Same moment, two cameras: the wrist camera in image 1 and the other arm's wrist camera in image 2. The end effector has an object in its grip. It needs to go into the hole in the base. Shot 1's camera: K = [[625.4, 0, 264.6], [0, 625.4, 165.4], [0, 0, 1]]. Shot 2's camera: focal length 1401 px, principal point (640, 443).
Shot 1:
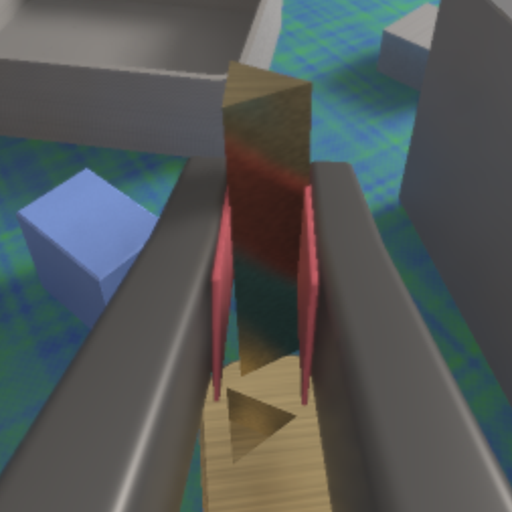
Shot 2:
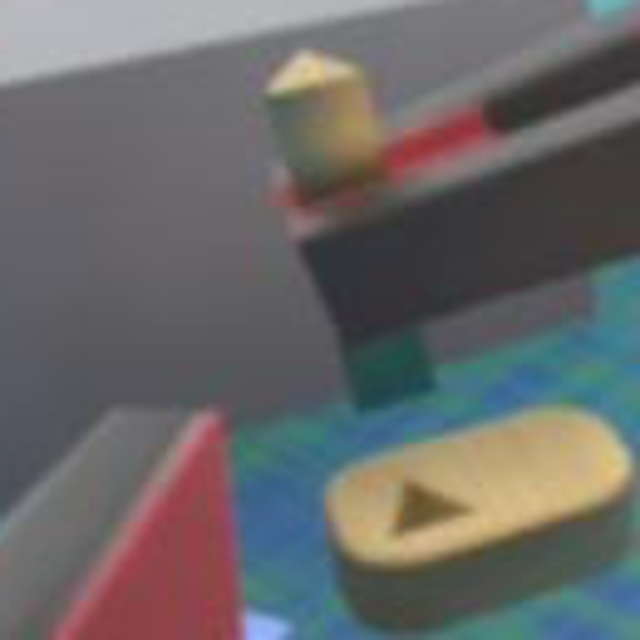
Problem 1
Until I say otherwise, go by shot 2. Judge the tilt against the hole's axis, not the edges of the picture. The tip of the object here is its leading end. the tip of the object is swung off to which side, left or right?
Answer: right
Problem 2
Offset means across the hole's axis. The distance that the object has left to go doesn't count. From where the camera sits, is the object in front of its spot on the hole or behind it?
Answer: behind
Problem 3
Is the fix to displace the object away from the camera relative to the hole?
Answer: No
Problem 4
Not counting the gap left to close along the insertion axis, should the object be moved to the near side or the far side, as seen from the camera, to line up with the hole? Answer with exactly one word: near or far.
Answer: near
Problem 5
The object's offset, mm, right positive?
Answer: -3 mm
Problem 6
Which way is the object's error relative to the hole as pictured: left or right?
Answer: Left
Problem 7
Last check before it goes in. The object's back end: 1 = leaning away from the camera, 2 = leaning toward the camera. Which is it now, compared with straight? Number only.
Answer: 2
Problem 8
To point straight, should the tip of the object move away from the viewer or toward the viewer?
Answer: toward
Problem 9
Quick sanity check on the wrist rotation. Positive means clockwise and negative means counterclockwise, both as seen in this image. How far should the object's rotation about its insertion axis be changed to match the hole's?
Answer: -9.0°
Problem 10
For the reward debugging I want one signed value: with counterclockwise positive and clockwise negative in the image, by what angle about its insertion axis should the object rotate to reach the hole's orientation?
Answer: 9.0°
